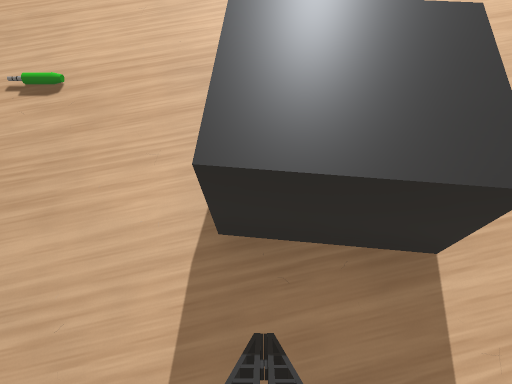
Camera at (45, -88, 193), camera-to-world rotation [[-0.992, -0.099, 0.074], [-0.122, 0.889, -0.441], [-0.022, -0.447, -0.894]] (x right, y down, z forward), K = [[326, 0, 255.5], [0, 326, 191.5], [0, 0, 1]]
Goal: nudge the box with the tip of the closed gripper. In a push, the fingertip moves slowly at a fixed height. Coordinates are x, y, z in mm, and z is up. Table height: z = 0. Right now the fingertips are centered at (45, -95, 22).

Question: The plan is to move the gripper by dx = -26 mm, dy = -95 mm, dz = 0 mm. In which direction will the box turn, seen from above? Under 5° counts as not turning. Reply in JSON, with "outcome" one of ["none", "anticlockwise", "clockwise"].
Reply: {"outcome": "none"}

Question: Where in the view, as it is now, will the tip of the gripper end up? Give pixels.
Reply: (323, 172)

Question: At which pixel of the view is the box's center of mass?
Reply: (338, 129)

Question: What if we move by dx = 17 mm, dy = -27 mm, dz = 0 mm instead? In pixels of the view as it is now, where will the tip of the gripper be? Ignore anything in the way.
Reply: (237, 278)
